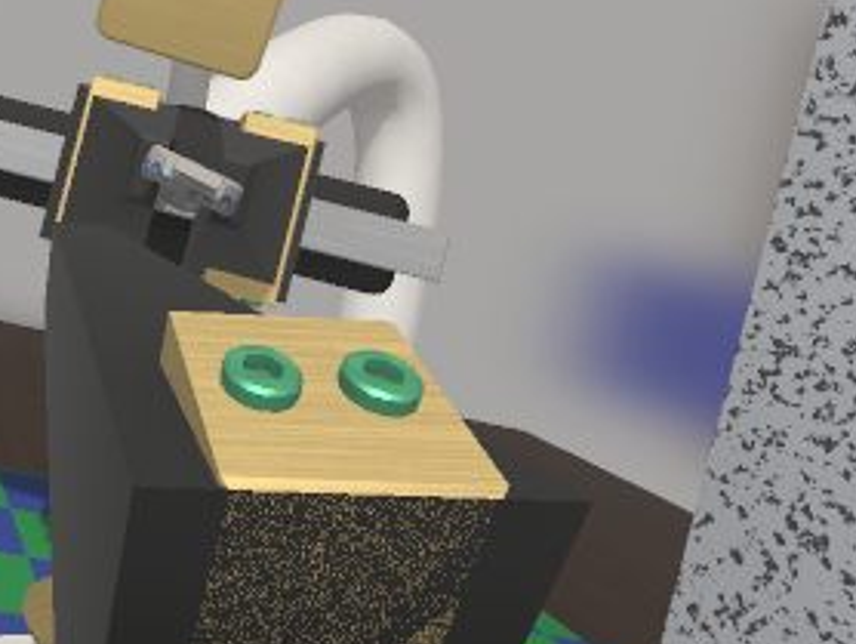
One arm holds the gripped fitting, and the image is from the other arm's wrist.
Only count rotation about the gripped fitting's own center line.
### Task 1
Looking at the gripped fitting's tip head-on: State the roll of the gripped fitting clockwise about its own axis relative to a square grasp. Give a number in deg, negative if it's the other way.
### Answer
12.2

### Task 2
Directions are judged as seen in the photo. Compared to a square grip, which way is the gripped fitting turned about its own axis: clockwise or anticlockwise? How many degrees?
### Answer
Clockwise, 12.2°

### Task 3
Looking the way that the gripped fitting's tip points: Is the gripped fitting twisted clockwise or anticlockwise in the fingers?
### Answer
Anticlockwise

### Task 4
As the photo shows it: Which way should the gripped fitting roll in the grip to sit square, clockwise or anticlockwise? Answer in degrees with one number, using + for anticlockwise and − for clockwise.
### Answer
12.2
